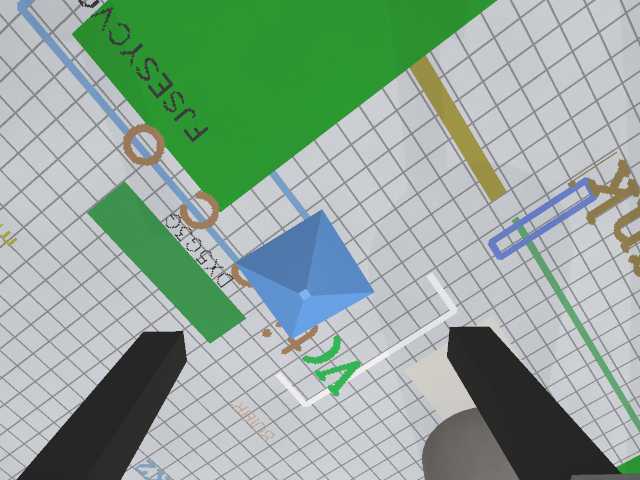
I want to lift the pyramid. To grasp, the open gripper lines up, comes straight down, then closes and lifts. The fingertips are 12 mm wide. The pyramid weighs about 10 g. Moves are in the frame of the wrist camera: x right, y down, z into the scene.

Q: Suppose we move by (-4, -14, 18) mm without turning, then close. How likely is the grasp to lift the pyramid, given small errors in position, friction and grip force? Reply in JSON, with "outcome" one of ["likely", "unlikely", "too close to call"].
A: {"outcome": "unlikely"}

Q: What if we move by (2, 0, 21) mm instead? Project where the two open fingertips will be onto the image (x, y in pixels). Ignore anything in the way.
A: (210, 330) and (435, 326)
